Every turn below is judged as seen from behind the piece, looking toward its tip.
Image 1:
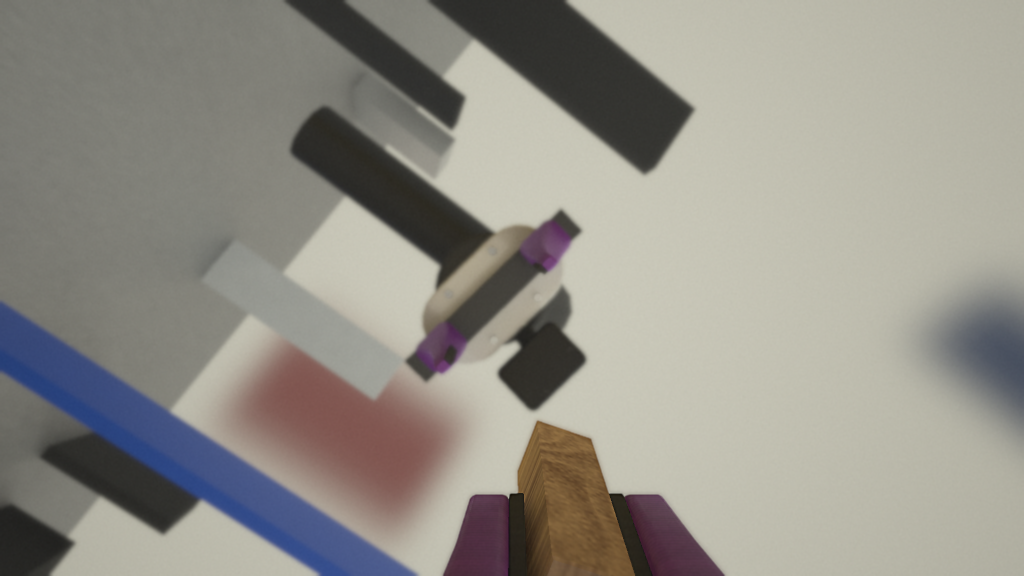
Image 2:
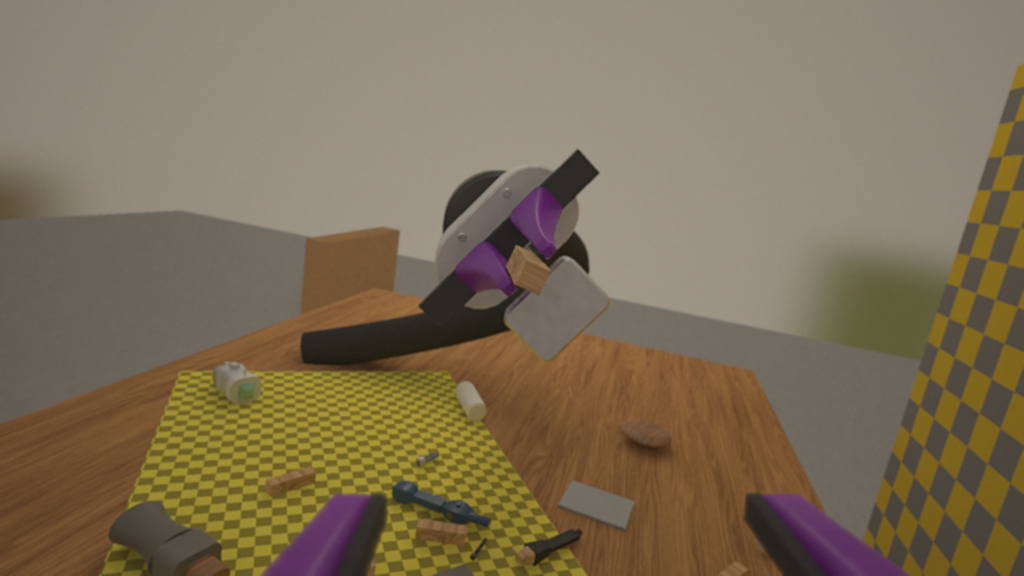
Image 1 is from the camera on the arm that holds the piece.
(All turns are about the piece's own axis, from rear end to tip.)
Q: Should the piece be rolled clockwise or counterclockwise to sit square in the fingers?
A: counterclockwise
